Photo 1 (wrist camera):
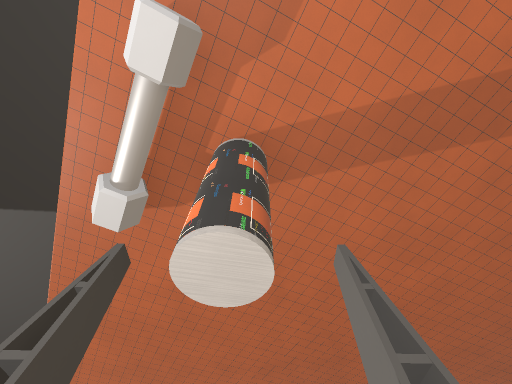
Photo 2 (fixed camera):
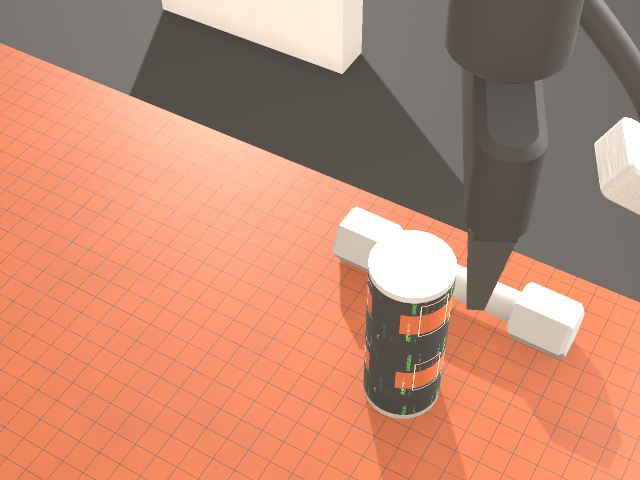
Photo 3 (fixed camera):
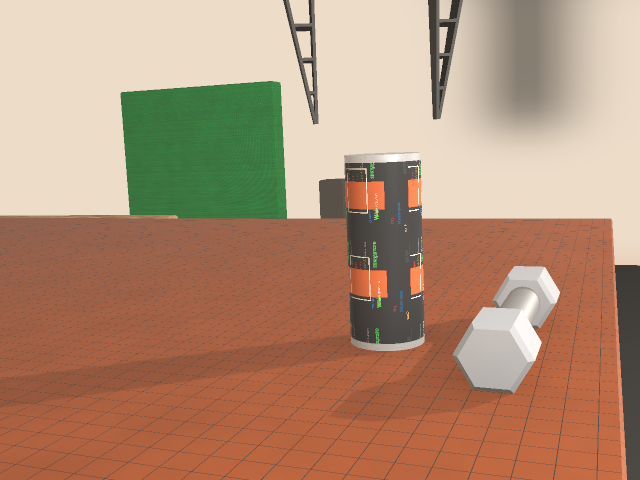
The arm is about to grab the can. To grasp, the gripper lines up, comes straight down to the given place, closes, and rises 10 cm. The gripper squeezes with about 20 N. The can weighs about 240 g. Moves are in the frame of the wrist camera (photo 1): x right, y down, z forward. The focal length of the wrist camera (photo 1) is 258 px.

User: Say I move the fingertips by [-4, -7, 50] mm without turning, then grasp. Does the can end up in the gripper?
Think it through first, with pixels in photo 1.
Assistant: Open fingertips: [165, 219] and [301, 220]
Their height above the table: 109 mm
Way in: clear.
The fingers overlap it by 25 mm from their tips.
Width at the pads: 49 mm
Once gripped, the pads press on it about 20° from head-on.
Weight: about 240 g
Center of mass: [233, 202], 15 mm horizontally from the middle of where it's gripped
The pads can hold that.
Answer: Yes

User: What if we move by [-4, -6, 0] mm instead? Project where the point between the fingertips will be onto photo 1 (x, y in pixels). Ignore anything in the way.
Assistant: [221, 237]

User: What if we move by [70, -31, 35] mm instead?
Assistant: [376, 174]
